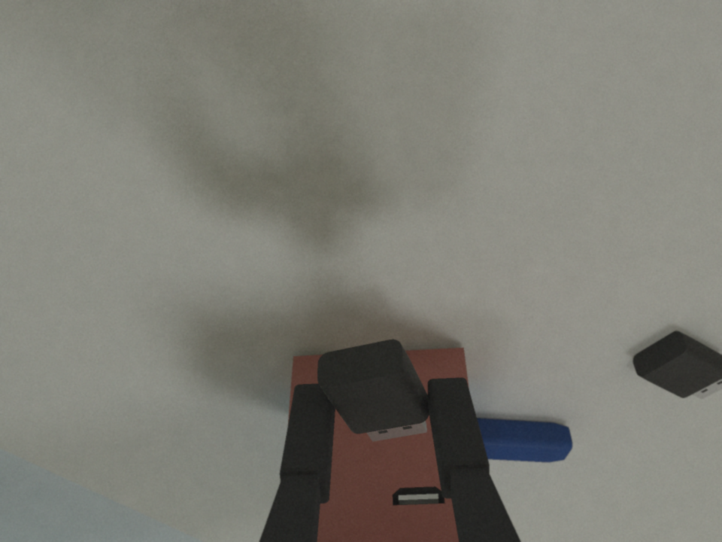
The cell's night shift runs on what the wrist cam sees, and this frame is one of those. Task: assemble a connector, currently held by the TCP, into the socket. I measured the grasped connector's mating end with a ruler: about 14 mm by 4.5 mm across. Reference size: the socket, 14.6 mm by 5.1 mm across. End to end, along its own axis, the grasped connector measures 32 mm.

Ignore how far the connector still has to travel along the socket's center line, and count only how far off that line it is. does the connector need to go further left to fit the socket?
no
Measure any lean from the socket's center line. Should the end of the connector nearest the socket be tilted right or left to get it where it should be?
left
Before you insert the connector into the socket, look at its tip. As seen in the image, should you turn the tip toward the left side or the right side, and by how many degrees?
The left side, 13 degrees
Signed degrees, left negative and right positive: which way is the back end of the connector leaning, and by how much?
-13°
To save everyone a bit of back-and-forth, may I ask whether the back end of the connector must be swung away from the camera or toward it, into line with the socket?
Away
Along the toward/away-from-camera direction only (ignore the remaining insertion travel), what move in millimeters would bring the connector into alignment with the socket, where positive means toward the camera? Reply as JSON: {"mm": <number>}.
{"mm": 2.4}
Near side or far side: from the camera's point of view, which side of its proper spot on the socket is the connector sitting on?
Far side
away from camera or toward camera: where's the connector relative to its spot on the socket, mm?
away from camera, 2.4 mm
